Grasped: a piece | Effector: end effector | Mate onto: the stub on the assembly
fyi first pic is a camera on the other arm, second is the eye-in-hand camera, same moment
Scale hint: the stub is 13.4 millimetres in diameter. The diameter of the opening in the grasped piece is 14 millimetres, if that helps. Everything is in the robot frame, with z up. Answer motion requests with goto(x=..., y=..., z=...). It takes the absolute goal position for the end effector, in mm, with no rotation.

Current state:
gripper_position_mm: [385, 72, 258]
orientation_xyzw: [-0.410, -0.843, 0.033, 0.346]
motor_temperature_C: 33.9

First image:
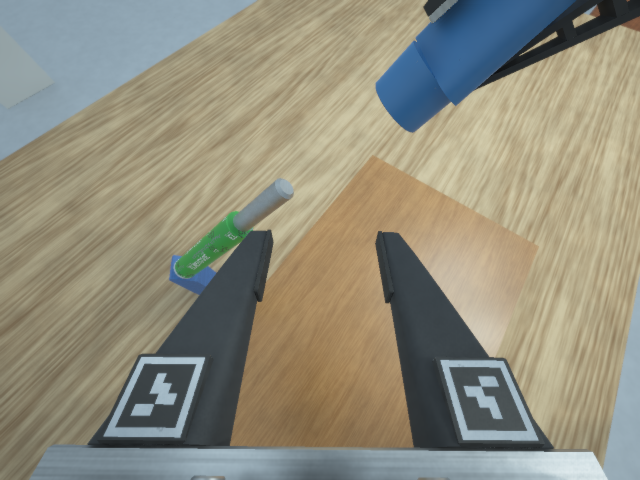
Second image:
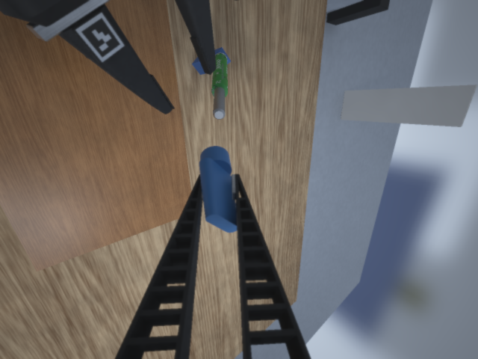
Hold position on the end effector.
goto(x=385, y=72, z=258)

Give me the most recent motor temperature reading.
33.9 C
